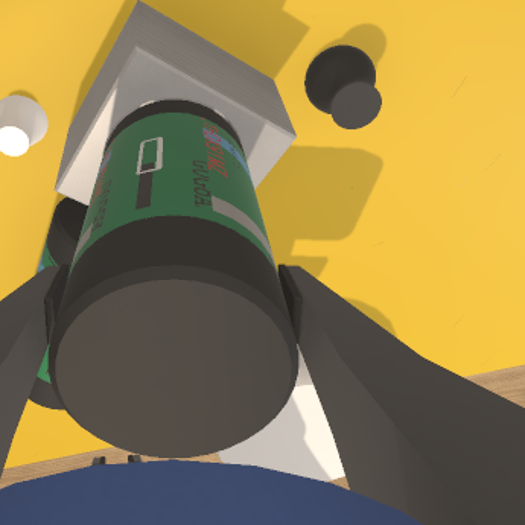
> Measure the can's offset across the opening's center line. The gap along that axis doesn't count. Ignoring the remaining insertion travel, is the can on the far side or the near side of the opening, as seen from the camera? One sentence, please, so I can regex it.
It is on the near side.
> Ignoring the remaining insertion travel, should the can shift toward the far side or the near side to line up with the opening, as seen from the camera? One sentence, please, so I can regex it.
It should shift toward the far side.
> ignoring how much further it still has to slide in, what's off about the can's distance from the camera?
it's too close
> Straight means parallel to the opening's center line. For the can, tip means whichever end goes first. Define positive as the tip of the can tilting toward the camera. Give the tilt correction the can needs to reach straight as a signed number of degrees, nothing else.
8
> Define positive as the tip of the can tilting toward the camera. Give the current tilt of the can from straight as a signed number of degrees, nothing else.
-8
